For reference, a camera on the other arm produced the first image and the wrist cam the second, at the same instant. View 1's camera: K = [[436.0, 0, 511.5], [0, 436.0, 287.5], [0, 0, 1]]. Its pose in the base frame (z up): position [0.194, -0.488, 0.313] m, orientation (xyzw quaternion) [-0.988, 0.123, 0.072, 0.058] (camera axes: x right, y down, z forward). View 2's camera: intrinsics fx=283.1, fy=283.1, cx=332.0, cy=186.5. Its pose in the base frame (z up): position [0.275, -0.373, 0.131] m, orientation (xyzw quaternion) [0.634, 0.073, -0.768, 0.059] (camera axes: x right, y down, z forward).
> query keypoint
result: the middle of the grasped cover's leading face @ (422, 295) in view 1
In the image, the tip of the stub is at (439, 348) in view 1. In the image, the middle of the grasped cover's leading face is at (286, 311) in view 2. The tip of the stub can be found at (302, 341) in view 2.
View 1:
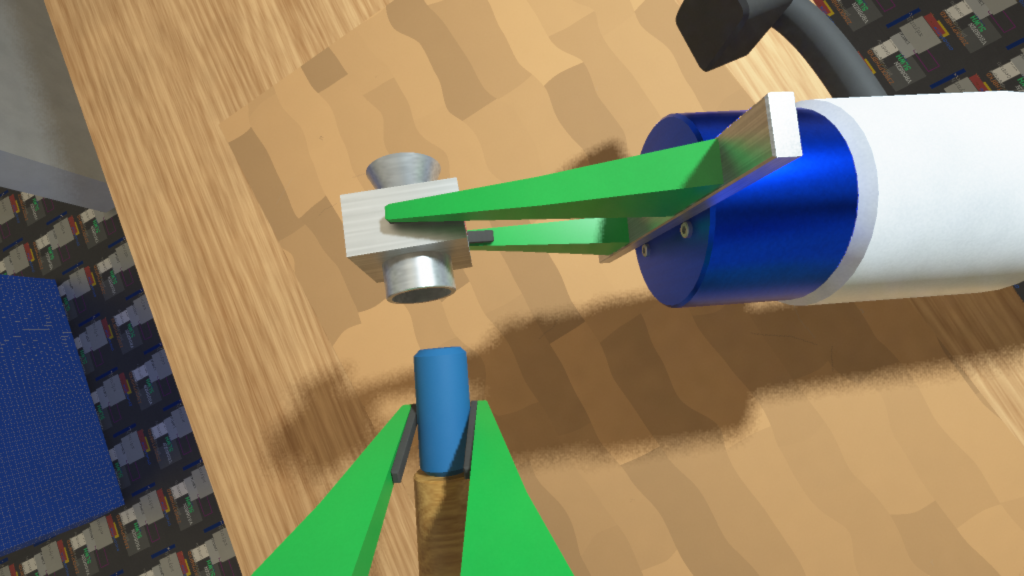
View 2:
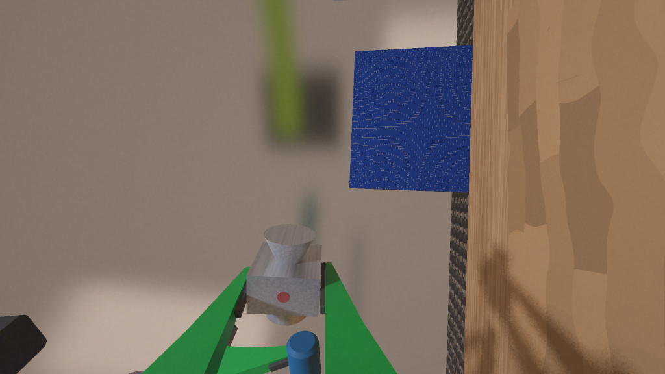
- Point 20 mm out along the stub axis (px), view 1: (435, 288)
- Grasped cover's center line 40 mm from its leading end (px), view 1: (405, 181)
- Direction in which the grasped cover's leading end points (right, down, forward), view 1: [0.18, 0.96, -0.21]
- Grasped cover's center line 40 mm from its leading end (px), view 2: (289, 240)
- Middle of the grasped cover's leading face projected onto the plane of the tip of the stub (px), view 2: (289, 336)
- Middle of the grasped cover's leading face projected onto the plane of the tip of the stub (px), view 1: (425, 350)
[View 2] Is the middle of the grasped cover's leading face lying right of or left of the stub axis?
Left
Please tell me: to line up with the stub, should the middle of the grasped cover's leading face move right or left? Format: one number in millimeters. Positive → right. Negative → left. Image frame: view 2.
6
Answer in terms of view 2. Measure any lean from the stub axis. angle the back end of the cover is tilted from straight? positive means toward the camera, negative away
-4°
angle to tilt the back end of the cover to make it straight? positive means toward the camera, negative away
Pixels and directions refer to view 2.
+4°
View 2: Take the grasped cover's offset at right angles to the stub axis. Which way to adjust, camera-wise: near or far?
Near.
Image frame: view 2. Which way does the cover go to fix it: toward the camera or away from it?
Toward the camera, 5 mm.
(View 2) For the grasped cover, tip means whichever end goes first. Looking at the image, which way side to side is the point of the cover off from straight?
Left
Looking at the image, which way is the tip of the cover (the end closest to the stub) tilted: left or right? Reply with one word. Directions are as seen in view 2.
left
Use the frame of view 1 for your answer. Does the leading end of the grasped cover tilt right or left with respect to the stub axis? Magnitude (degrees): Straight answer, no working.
Right, 5°
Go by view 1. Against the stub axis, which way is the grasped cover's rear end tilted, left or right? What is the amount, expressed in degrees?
Left, 5°
